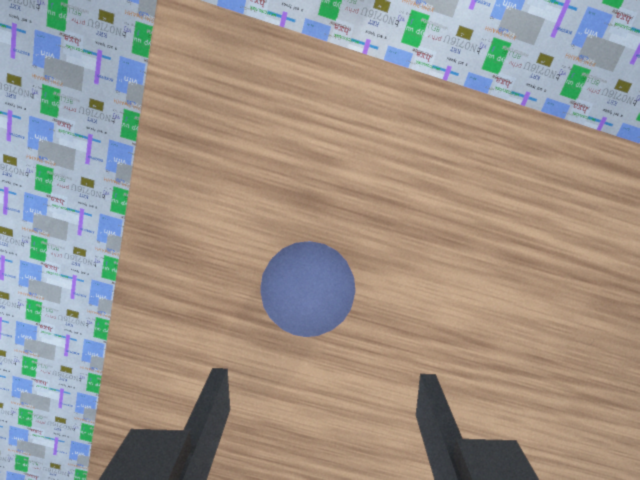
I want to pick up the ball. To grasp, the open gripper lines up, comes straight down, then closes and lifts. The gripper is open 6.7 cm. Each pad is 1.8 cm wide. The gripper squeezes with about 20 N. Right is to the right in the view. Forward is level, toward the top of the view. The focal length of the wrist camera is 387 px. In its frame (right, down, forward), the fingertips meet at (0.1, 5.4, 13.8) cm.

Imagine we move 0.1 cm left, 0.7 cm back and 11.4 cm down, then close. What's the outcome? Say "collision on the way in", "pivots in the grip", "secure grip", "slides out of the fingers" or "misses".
misses

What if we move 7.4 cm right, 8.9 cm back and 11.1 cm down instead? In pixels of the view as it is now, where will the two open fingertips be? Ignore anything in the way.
(383, 390) and (480, 393)

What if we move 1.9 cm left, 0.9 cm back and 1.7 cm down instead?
(196, 379) and (360, 383)

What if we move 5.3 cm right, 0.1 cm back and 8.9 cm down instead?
(359, 287) and (476, 290)

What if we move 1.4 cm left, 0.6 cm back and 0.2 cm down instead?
(195, 398) and (377, 403)

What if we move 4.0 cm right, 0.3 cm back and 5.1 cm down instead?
(338, 323) and (477, 326)

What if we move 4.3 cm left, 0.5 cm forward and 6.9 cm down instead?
(180, 291) and (307, 295)

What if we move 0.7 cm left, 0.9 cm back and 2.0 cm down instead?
(225, 375) and (387, 380)
